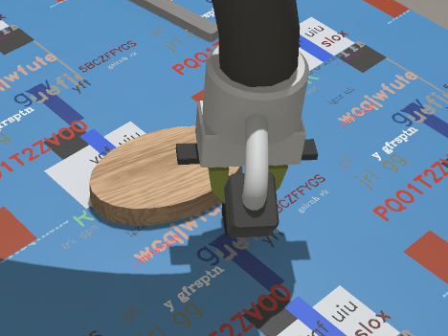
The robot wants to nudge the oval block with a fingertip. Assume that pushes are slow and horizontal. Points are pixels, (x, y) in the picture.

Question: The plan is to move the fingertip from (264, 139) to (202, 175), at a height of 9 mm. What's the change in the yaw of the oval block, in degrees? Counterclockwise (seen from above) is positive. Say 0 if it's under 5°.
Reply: -17
